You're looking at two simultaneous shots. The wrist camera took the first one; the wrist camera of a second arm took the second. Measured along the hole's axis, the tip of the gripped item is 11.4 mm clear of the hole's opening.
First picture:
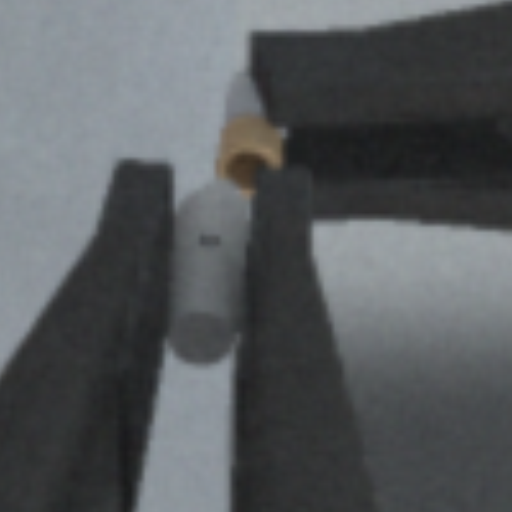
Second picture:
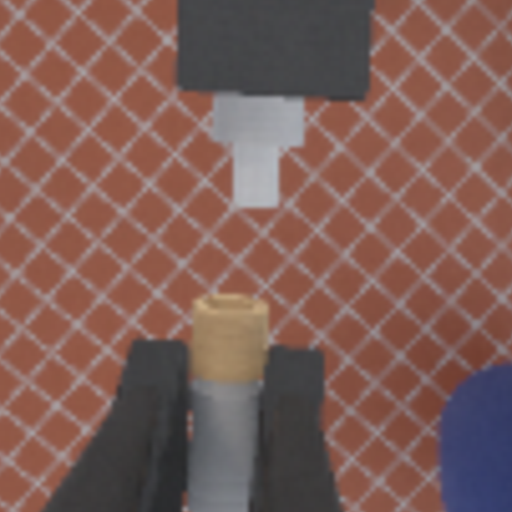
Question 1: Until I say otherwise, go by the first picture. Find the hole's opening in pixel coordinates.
[247, 171]

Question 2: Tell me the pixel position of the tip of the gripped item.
[221, 196]

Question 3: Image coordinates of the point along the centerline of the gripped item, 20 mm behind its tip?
[209, 278]

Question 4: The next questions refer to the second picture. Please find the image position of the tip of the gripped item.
[254, 205]

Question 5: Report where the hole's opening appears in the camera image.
[230, 302]

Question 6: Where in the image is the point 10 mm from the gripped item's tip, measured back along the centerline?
[258, 120]

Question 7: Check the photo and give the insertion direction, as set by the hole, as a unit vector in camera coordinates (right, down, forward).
[-0.06, 0.95, 0.29]

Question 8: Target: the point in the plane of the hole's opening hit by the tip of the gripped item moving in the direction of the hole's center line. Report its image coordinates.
[251, 298]

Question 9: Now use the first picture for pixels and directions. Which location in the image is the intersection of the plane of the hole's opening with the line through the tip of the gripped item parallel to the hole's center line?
[227, 156]

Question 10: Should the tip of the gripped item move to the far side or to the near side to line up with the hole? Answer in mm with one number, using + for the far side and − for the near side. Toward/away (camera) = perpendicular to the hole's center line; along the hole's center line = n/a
2

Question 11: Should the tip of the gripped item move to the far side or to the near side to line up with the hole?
Far side
